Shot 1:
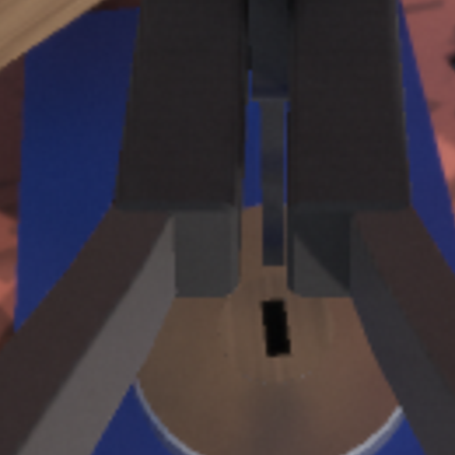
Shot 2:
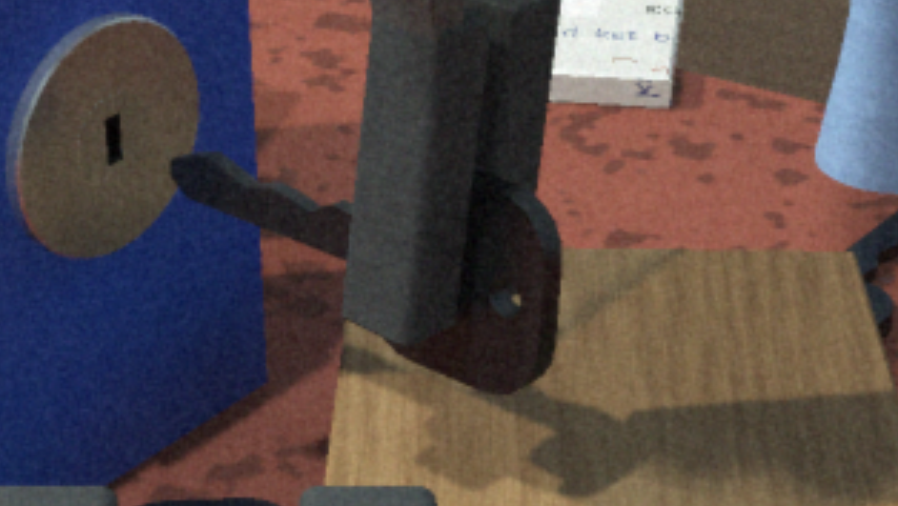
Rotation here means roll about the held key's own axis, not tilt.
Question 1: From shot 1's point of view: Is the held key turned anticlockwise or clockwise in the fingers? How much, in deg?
Anticlockwise, 1°

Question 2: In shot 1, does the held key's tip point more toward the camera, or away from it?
Away
